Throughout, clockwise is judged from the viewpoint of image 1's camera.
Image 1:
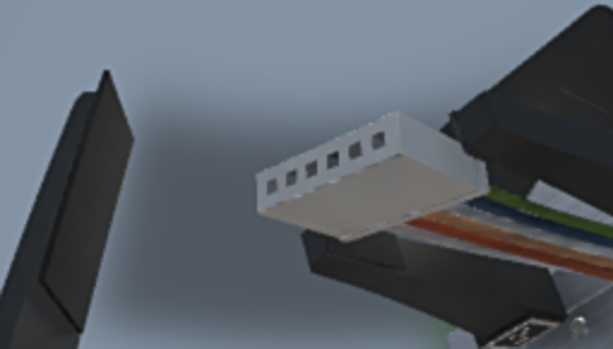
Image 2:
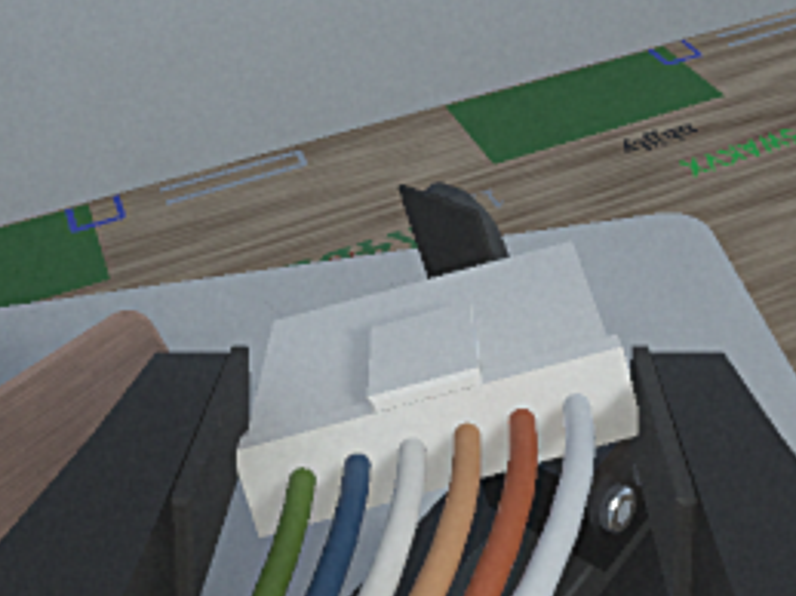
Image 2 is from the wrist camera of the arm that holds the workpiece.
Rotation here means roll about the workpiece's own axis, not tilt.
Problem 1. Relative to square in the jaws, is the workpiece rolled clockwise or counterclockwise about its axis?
Clockwise
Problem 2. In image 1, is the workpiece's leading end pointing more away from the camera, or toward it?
Toward
